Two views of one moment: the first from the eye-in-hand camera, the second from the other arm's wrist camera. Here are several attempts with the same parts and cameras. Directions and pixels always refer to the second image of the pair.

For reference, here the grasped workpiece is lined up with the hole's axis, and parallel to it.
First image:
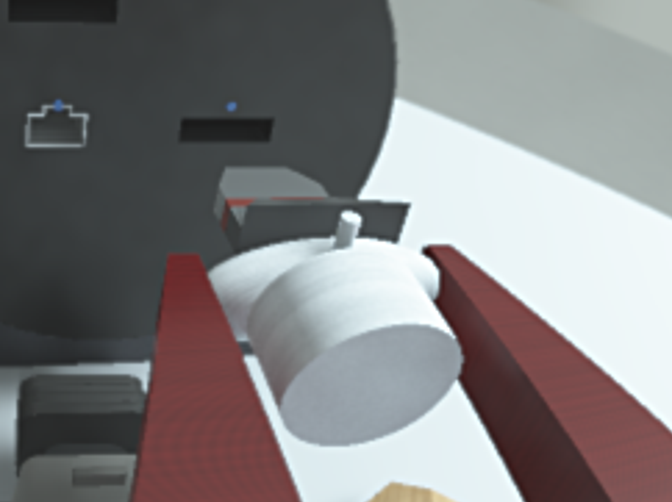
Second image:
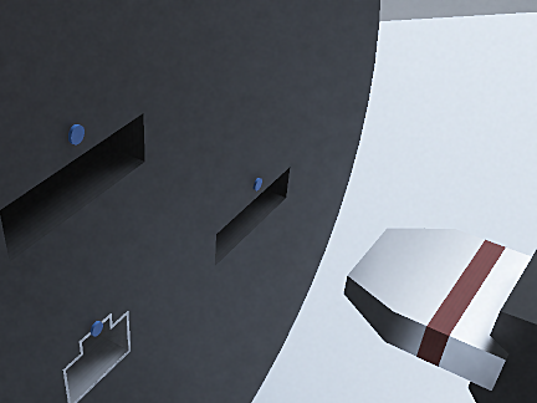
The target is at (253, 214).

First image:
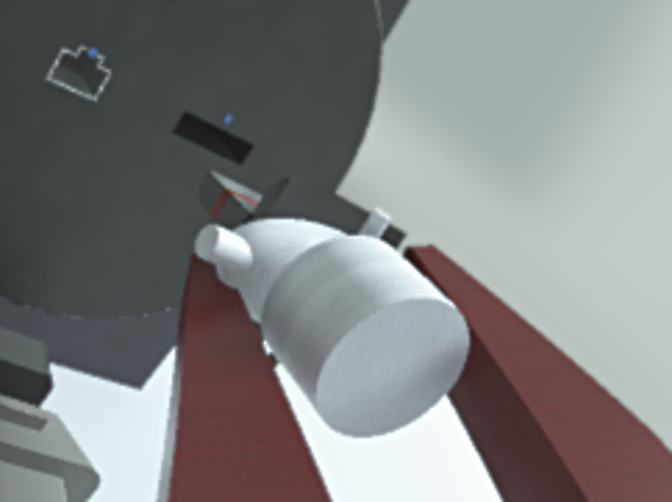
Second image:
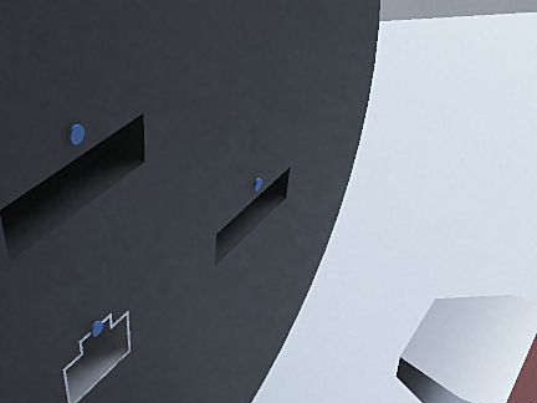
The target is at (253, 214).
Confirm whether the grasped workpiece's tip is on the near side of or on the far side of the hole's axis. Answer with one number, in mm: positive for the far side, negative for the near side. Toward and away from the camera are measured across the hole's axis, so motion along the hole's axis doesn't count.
-7.7

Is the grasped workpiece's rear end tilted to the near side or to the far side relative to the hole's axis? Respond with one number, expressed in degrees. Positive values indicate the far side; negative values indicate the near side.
-1

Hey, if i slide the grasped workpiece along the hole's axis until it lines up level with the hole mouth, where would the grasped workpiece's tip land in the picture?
(218, 248)

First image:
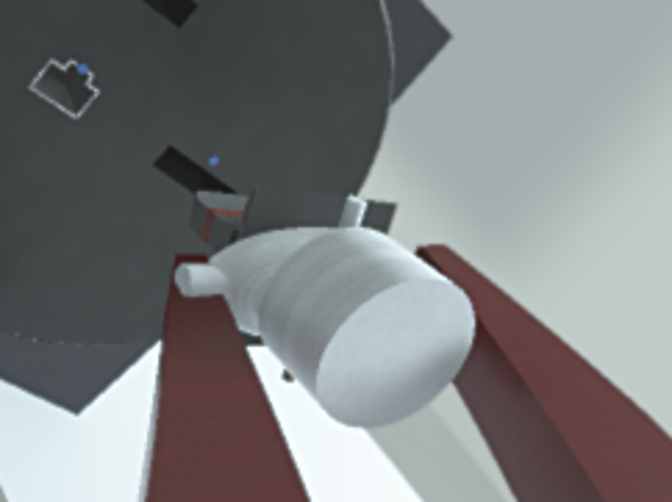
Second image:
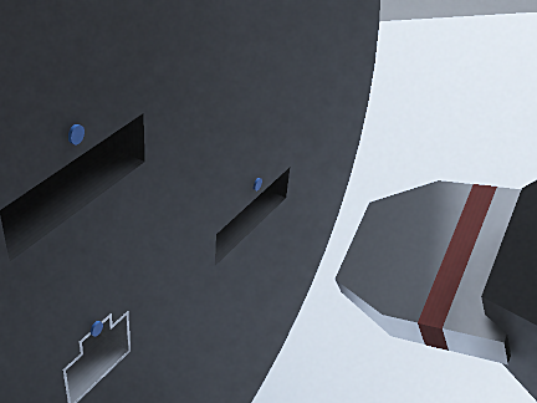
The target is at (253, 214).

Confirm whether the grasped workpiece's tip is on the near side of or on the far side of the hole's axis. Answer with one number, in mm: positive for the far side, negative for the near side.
-5.8

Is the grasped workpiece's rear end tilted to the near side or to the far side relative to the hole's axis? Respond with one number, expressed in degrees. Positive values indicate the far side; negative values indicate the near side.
-8

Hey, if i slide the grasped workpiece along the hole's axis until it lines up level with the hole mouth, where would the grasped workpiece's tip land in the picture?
(243, 202)

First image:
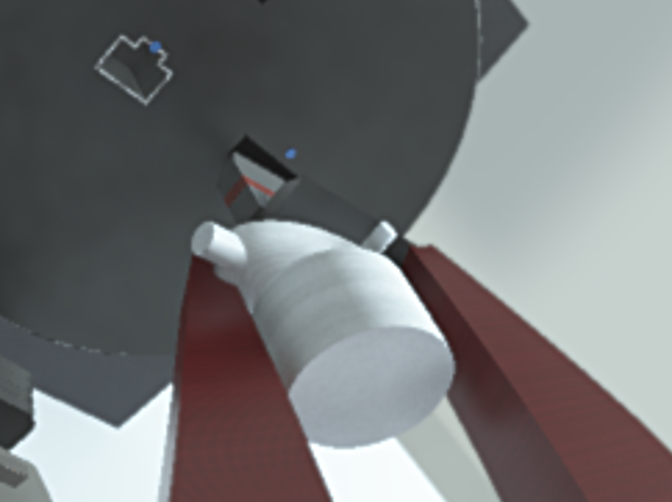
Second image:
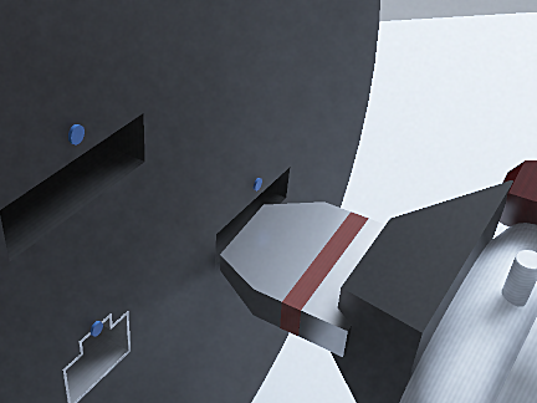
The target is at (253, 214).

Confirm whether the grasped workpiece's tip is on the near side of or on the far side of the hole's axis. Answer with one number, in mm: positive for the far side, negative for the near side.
-1.4

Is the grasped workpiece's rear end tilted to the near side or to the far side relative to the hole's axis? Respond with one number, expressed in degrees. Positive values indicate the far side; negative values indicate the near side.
1

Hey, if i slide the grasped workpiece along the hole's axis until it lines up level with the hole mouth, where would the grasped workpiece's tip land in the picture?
(240, 236)

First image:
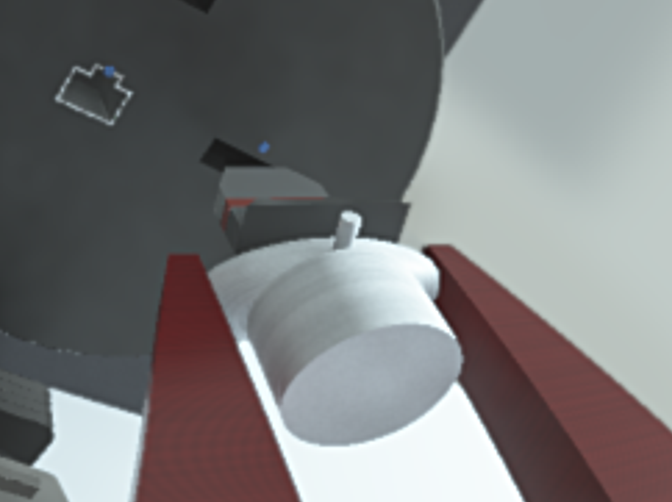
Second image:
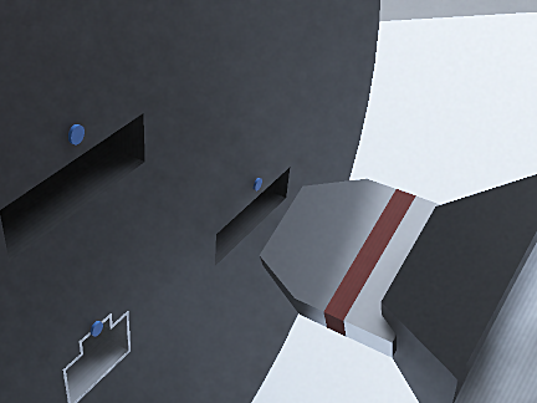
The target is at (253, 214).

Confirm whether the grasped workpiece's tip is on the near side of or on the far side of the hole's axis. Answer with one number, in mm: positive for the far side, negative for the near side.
-2.6

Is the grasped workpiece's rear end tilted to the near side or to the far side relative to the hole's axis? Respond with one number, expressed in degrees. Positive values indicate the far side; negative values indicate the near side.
0

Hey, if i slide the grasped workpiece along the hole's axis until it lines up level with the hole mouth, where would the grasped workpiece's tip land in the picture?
(248, 212)

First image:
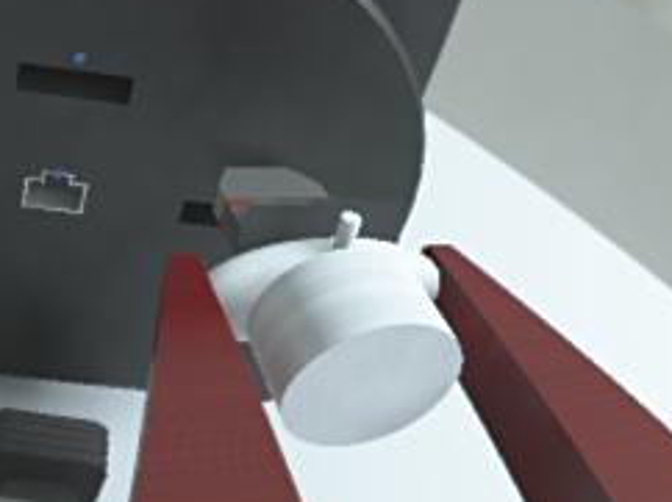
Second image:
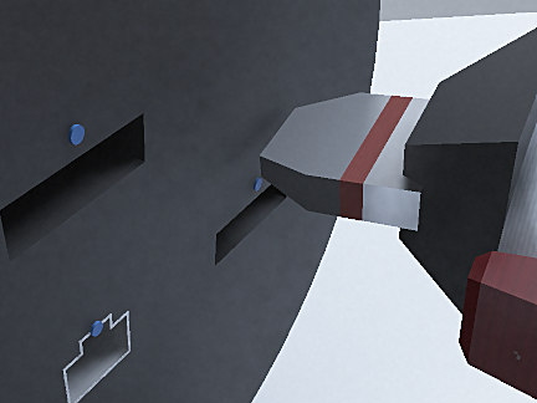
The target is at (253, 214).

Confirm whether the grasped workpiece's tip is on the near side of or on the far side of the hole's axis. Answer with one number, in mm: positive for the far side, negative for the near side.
-7.7

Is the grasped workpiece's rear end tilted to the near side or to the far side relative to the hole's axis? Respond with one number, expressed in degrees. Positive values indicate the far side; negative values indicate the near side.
1

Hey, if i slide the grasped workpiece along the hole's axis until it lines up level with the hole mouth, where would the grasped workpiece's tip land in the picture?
(263, 136)
